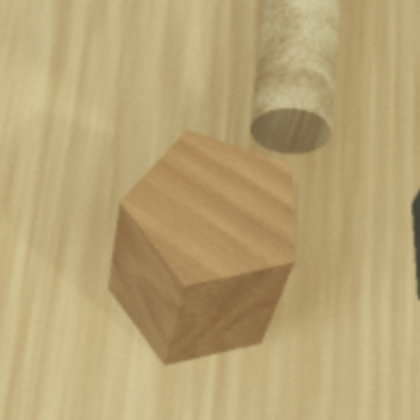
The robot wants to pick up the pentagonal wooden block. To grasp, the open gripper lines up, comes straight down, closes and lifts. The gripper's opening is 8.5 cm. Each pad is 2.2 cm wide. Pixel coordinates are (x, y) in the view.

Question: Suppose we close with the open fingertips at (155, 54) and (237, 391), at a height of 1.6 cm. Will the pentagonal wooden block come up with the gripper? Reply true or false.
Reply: true
